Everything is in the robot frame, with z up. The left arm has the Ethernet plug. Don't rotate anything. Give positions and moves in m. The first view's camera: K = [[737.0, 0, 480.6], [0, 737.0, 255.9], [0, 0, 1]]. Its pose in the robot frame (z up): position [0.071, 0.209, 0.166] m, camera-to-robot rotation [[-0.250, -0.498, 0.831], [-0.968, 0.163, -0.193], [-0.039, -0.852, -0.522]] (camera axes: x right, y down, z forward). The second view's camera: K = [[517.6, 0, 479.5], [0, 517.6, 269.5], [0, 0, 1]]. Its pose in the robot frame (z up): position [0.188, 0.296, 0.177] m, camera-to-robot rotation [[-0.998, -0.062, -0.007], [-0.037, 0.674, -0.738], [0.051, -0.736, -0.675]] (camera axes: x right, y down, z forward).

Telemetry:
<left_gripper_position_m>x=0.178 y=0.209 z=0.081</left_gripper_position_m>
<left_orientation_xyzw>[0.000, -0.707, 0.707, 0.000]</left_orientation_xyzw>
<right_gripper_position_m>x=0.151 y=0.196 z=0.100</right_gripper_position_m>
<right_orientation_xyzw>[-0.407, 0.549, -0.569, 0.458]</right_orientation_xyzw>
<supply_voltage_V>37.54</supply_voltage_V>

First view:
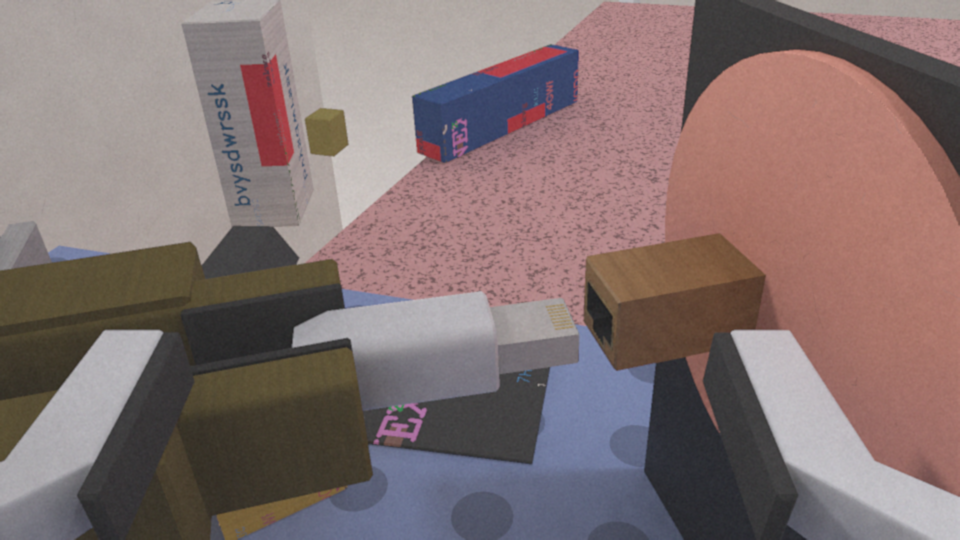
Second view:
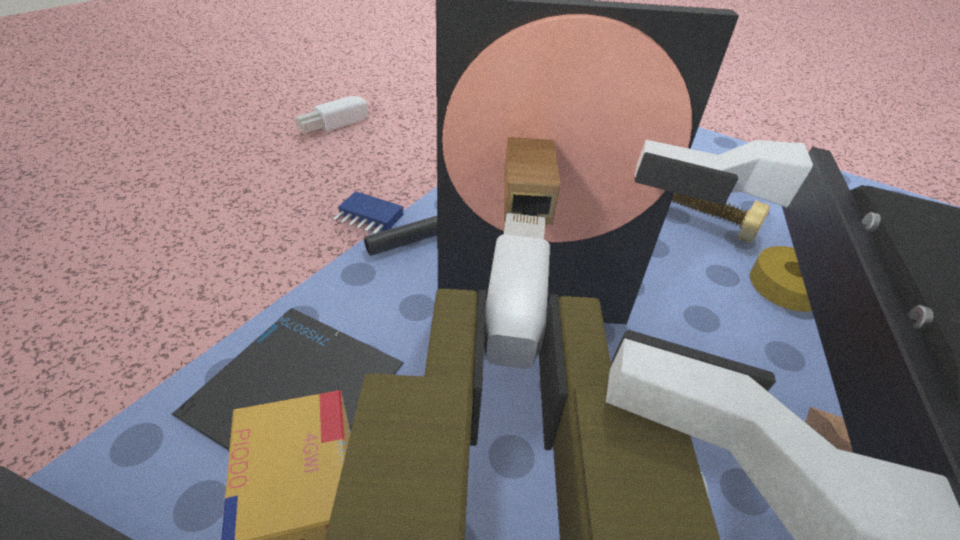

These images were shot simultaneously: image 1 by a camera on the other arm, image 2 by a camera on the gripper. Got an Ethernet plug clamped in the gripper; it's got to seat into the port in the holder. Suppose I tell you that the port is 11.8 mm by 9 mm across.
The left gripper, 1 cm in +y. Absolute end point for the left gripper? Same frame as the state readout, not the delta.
x=0.178 y=0.219 z=0.081
